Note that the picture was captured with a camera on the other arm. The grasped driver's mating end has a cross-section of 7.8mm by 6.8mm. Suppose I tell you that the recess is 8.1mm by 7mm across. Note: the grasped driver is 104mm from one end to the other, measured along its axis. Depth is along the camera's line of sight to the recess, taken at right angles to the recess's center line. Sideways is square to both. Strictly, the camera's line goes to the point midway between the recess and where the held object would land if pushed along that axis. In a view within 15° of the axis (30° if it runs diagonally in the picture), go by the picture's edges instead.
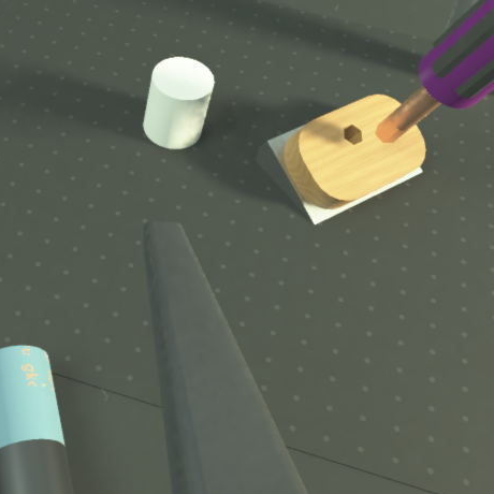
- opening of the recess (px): [353, 134]
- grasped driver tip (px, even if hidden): [384, 134]
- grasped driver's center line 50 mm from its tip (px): [481, 52]
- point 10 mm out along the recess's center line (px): [369, 123]
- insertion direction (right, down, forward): [-0.23, 0.33, 0.92]

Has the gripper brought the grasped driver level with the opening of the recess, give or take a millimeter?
no
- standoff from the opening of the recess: 0.0096 m
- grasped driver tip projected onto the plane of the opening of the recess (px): [367, 145]

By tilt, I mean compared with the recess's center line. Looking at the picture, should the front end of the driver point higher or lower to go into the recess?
higher

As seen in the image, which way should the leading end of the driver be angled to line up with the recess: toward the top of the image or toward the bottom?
top

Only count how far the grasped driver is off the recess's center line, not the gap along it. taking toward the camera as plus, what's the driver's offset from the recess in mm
-2.5 mm

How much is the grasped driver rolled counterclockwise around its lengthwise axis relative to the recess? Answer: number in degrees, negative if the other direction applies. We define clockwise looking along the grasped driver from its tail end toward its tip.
-20

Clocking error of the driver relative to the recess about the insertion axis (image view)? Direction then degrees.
CW 20 deg
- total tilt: 5°
